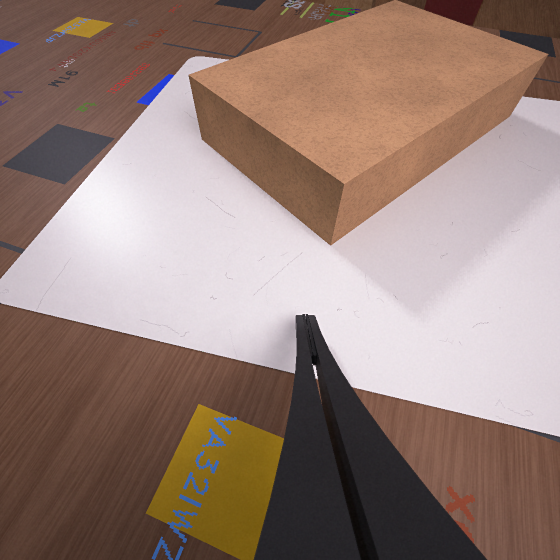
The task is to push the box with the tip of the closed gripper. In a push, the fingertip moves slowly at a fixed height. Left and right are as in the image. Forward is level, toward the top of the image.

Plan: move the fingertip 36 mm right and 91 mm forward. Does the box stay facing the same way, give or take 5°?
Yes.
